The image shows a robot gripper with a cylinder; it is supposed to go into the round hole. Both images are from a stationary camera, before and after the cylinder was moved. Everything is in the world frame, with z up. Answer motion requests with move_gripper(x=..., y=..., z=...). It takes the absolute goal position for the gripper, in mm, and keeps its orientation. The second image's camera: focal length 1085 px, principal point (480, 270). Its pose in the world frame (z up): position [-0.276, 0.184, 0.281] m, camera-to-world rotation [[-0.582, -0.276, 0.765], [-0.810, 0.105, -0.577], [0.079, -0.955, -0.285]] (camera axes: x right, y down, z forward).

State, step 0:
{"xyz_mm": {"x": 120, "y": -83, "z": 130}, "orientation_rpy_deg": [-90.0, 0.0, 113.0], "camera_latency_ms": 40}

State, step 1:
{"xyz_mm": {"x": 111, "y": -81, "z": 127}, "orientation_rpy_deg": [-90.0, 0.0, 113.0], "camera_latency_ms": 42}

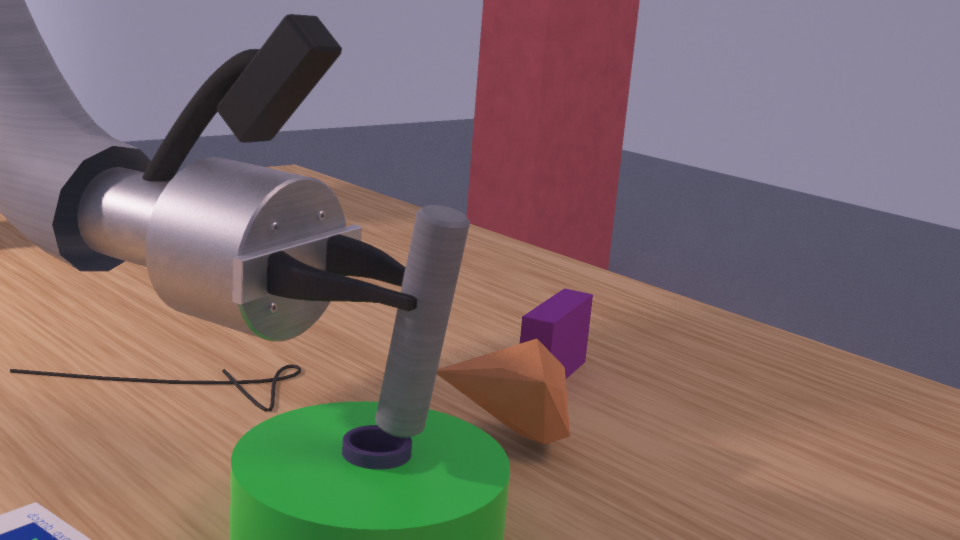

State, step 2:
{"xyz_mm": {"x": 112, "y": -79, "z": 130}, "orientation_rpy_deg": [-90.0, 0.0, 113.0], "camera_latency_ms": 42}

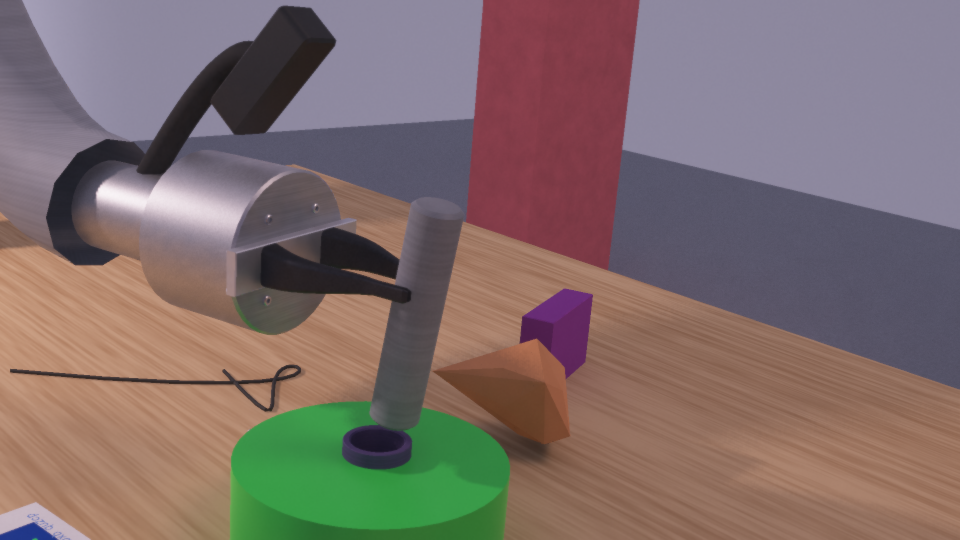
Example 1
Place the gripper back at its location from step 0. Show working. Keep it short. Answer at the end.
Now at {"x": 112, "y": -79, "z": 130}
Move by {"x": 8, "y": -4, "z": 0}
x: 112 + 8 = 120
y: -79 - 4 = -83
z: 130 + 0 = 130
Final answer: move_gripper(x=120, y=-83, z=130)
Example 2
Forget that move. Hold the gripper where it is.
move_gripper(x=112, y=-79, z=130)
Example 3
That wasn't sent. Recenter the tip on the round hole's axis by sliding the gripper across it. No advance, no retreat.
move_gripper(x=118, y=-75, z=130)
